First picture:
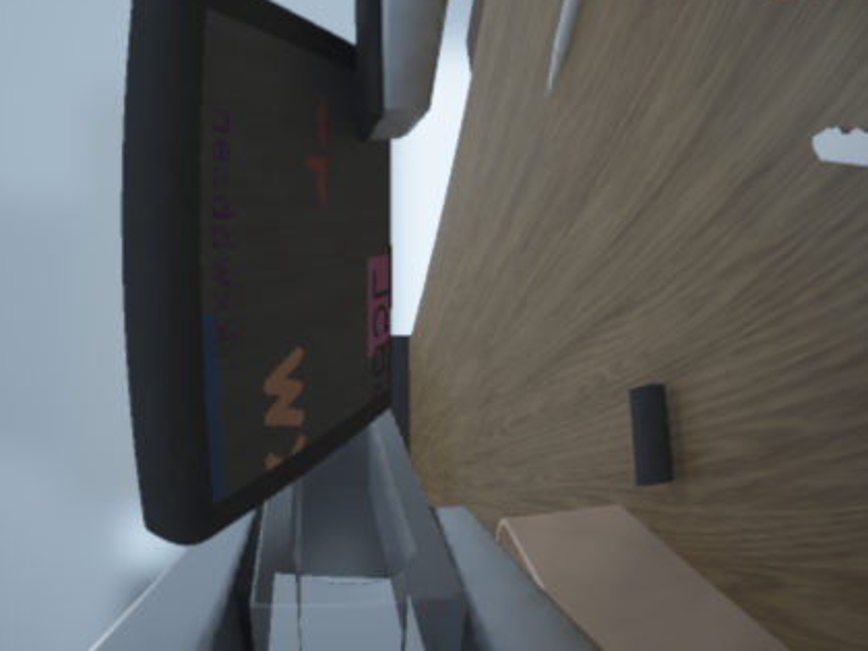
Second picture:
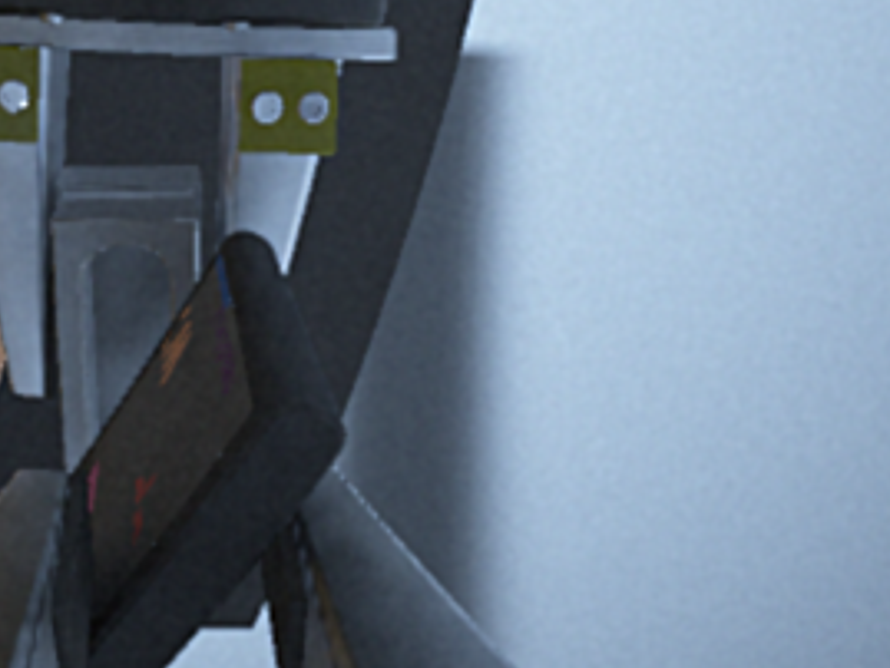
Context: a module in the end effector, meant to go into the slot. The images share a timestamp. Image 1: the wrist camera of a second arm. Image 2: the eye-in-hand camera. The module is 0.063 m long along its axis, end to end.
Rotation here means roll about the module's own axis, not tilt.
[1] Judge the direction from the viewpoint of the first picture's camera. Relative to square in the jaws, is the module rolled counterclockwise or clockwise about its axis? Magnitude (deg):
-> 31° clockwise

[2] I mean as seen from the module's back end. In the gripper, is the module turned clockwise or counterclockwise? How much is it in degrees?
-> 31° clockwise

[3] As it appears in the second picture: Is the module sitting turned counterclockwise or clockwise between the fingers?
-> Clockwise
